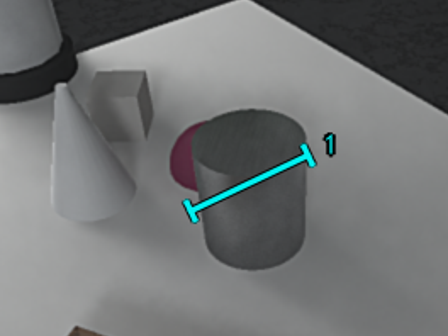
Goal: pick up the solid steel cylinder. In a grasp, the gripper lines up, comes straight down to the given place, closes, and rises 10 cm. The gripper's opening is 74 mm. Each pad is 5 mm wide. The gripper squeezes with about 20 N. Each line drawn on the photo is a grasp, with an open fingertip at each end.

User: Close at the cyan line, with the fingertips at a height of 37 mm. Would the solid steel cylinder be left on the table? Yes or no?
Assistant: No
